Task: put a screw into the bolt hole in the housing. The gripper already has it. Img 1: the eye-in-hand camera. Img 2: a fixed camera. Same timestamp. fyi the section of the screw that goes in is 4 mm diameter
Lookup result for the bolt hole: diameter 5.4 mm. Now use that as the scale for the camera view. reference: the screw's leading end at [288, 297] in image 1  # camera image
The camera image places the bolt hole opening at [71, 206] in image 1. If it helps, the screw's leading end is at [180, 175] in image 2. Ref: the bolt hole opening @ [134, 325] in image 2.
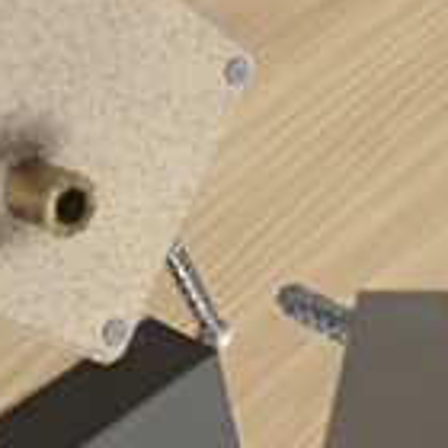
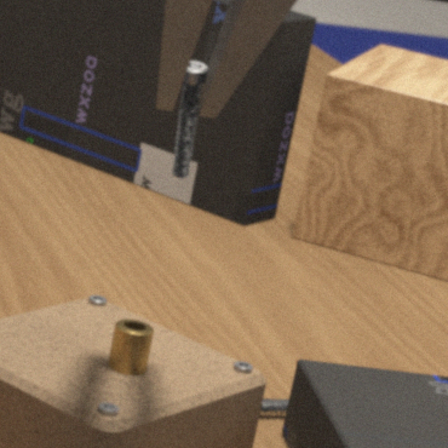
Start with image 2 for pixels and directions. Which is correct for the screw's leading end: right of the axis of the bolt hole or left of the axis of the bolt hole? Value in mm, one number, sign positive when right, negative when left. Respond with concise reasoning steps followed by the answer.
Tip at [180, 175], bolt hole at [134, 325]
Gap along the axis ≈ 35.5 mm
Pushed straight in, it lands at [152, 320]
Its miss has a component of 16.2 px right
Scale that way ≈ 4.36 px/mm
Offset = 16.2 / 4.36 = 3.7 mm
Answer: +3.7
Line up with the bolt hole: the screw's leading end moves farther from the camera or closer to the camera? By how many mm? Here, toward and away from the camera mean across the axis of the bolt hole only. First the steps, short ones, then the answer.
Image 2: tip at [180, 175], bolt hole at [134, 325]
Image 1: tip at [288, 297], bolt hole at [71, 206]
Let g be the gap along the axis, d the offset away from image 2's camera, and s the offset to the right in image 2
s ≈ 3.7 mm
In image 2 it looks 35.2 mm out along the axis: 0.94 g + 0.34 d = 35.2
In image 1 it looks 0.1 mm across the axis (down is positive): -0.54 d + 0.84 s = 0.1
Solving: g = 35.4 mm, d = 5.6 mm
Answer: Closer, 5.6 mm
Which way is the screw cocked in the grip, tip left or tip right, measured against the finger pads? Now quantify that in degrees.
Right, 4 degrees
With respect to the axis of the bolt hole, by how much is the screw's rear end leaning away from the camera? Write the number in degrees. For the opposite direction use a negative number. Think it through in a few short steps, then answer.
If it were straight, the screw would be seen about 75° from end-on
It's seen about 65° from end-on
Its rear end leans 75 - 65 = 10° closer to the camera, so its tip points farther from the camera
Answer: -10
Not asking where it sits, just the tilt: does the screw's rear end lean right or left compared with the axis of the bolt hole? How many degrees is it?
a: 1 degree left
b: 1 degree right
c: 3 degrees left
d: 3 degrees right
c
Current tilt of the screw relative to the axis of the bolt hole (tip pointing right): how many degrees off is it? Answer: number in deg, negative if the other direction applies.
+3
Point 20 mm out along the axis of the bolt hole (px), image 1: [164, 245]
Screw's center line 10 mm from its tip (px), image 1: [342, 324]
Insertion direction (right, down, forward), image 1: [-0.77, -0.31, 0.55]
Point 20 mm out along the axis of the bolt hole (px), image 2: [150, 243]
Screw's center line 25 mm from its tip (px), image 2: [193, 72]
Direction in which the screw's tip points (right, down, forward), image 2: [-0.09, 0.89, 0.44]
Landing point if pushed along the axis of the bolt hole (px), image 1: [106, 221]
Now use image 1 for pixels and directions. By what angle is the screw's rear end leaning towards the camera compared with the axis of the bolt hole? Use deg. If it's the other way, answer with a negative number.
+10
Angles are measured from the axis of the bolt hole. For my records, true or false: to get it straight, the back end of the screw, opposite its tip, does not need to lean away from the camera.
False
